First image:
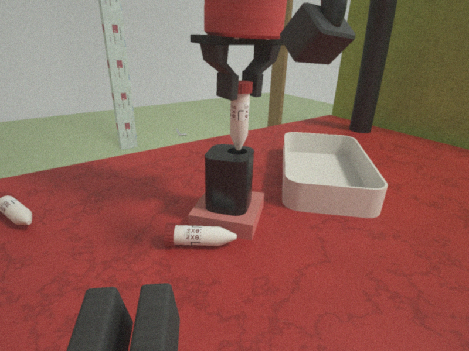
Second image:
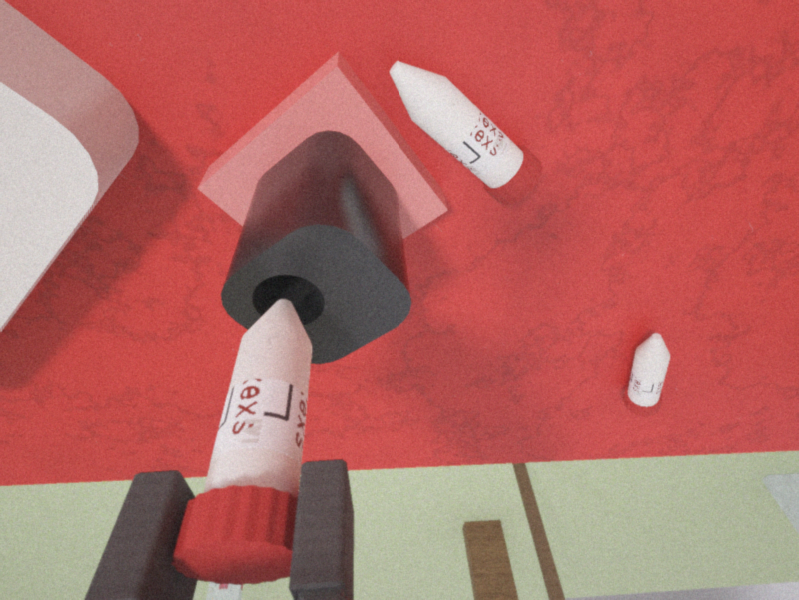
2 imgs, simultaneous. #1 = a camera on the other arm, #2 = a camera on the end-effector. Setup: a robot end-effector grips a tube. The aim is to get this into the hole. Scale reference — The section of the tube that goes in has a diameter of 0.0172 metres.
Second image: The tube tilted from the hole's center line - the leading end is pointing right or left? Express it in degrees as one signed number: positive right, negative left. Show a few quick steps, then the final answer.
Leading end at [283, 305]
50 mm back along its center line: [253, 481]
If it were straight, that would be at [253, 481]
The difference has a component of 0.0 px left
At about 5.37 px/mm, that's 0.0 / 5.37 = 0.0 mm
Its rear end leans asin(0.0 / 50) = 0° that way
=> 0
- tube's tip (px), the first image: [238, 149]
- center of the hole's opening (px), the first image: [237, 151]
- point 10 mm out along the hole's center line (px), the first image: [237, 141]
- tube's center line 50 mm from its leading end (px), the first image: [240, 98]
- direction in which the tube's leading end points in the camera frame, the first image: [-0.03, 0.91, 0.42]
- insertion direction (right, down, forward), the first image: [-0.03, 0.91, 0.42]
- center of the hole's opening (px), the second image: [288, 302]
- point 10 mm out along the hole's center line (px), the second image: [284, 328]
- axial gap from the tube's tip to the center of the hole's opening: 1.3 mm
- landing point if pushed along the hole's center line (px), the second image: [284, 301]
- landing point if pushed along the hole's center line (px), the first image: [238, 150]
